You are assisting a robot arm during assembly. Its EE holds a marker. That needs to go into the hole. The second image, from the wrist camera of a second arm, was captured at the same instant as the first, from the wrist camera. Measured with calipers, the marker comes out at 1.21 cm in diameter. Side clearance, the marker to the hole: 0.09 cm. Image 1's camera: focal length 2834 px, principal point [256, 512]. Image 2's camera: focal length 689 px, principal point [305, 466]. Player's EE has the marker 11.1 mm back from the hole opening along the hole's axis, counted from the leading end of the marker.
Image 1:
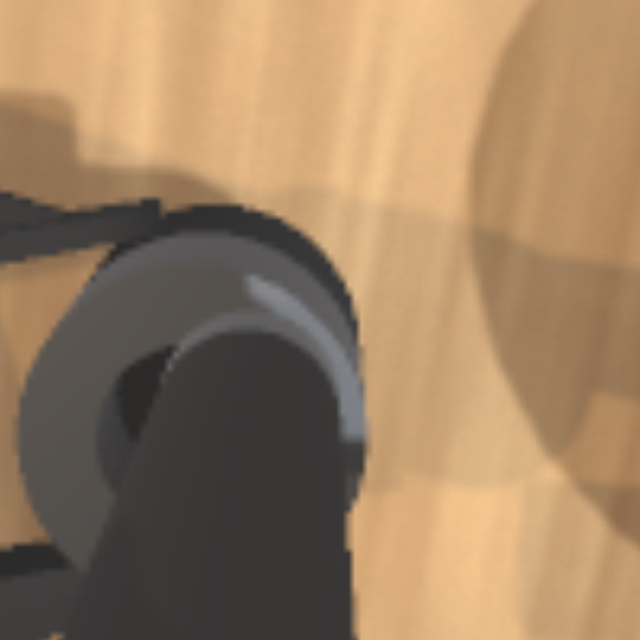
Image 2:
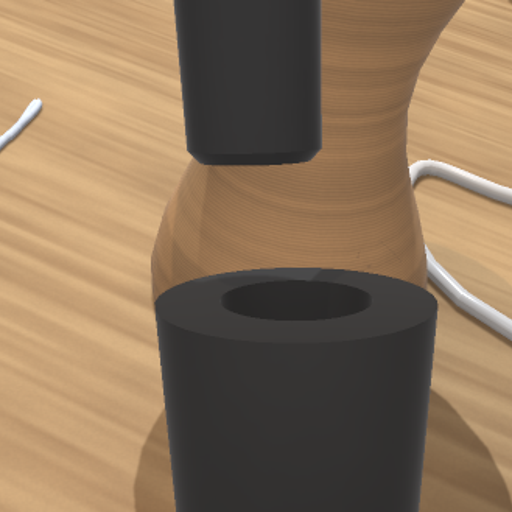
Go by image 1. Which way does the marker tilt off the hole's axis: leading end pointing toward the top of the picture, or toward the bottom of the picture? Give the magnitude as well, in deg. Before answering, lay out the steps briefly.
Leading end at [250, 397]
50 mm back along its center line: [230, 530]
If it were straight, that would be at [225, 550]
The difference has a component of 20.3 px toward the top of the picture
At about 19.17 px/mm, that's 20.3 / 19.17 = 1.1 mm
Its back end leans asin(1.1 / 50) = 1° that way, so its leading end points toward the bottom of the picture
Final answer: 1° down

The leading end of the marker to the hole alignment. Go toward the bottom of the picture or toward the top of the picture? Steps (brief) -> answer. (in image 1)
Leading end at [250, 397], hole at [191, 439]
Gap along the axis ≈ 11.1 mm
Pushed straight in, it lands at [254, 373]
Its miss has a component of 66.8 px toward the top of the picture
Scale that way ≈ 13.65 px/mm
Offset = 66.8 / 13.65 = 4.9 mm
Final answer: Down

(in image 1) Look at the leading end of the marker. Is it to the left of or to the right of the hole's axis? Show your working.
Leading end at [250, 397], hole at [191, 439]
Gap along the axis ≈ 11.1 mm
Pushed straight in, it lands at [254, 373]
Its miss has a component of 63.2 px to the right
Scale that way ≈ 13.81 px/mm
Offset = 63.2 / 13.81 = 4.6 mm
Final answer: Right
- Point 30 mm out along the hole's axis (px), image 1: [169, 522]
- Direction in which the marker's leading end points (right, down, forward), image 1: [0.02, -0.18, 0.98]
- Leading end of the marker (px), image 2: [255, 161]
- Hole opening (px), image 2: [296, 298]
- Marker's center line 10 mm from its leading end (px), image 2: [249, 31]
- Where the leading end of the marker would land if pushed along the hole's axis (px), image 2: [259, 283]
